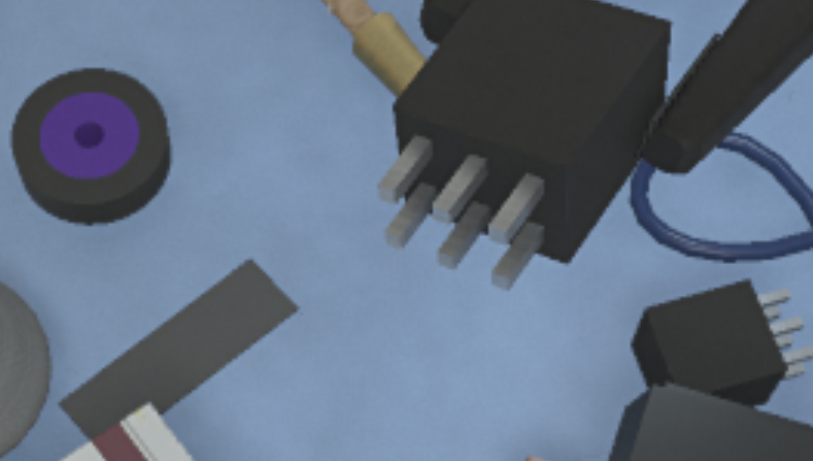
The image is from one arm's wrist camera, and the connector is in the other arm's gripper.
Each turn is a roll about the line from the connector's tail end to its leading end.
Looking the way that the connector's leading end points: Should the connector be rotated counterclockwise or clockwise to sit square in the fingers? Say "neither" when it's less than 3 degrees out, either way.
counterclockwise
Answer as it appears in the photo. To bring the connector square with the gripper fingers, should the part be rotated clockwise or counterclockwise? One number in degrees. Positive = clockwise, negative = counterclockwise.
14
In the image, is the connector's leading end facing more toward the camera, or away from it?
toward
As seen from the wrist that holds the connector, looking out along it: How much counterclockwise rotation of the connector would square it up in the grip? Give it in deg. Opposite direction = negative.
14
